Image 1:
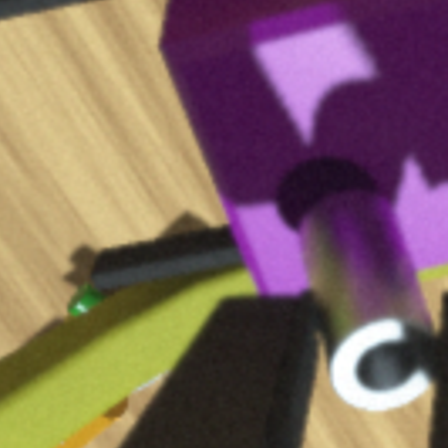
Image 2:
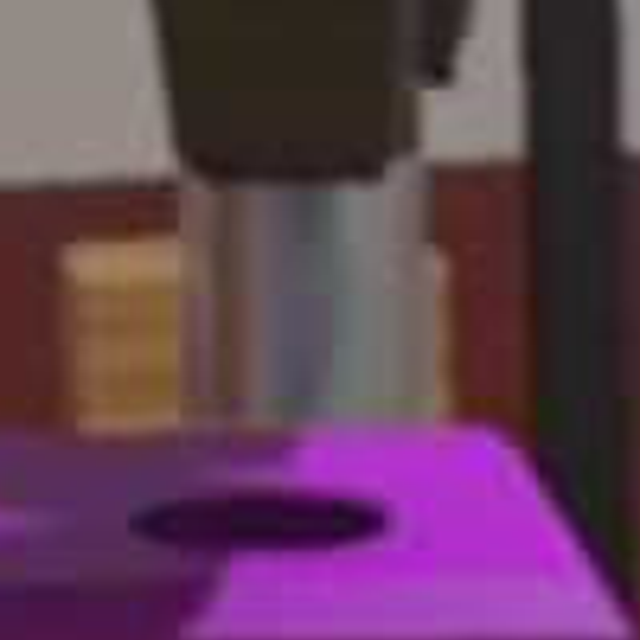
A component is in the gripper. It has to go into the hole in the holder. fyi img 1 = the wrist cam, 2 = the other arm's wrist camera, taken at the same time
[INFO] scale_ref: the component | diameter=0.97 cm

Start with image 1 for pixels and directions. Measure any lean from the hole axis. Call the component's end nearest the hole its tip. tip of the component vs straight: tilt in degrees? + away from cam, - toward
+2.7°
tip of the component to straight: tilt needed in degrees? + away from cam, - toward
-2.7°
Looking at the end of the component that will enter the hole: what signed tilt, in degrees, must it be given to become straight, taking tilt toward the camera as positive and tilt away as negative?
2.7°
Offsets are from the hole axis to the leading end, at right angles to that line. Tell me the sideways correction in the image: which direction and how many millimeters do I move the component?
Left, 2 mm
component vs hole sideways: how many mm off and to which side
2 mm, right
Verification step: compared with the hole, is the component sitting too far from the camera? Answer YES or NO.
YES
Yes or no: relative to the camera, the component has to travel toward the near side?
Yes
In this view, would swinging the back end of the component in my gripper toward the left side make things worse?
No
